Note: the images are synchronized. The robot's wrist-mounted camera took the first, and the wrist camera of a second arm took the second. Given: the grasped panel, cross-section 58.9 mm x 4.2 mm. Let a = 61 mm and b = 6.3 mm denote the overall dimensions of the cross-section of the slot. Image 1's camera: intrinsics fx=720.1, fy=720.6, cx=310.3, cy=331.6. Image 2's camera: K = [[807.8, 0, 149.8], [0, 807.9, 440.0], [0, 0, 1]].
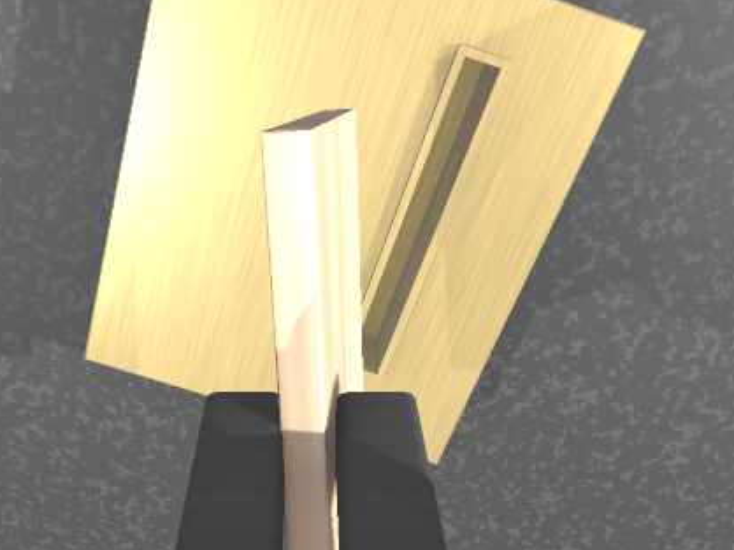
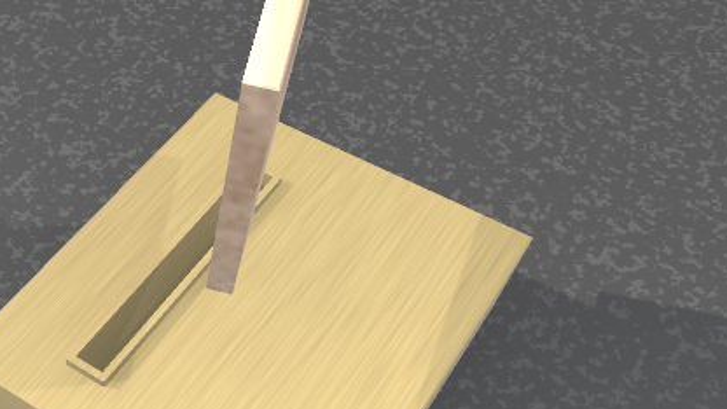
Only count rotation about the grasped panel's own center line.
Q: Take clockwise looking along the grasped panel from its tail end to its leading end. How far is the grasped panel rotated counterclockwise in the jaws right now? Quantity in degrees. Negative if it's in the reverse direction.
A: 3
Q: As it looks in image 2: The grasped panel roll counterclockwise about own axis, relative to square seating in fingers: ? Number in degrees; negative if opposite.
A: 3
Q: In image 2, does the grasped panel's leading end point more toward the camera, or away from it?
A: away
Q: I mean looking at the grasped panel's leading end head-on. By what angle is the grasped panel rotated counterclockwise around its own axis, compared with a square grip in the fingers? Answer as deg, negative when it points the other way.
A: -3
